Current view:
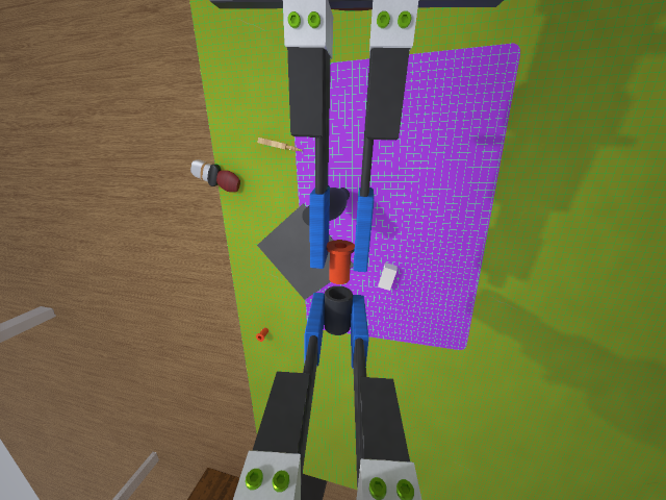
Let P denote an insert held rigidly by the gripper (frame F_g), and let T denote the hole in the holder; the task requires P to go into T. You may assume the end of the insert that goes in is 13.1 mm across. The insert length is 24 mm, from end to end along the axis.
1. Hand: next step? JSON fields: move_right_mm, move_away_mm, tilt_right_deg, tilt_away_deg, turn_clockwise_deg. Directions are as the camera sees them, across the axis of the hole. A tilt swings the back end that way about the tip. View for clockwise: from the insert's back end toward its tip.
{"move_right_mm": 0.0, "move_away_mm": -0.1, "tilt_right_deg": 0, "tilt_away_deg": 0, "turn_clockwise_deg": 0}

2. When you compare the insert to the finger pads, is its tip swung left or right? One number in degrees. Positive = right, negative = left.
0
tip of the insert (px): [339, 278]
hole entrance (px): [338, 293]
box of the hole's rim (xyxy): [328, 287, 348, 299]
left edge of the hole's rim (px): [328, 292]
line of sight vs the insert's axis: 58°
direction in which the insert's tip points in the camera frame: [-0.03, 0.90, 0.43]
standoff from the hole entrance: 11.0 mm
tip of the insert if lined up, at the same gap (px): [339, 279]
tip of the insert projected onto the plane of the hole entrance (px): [338, 293]
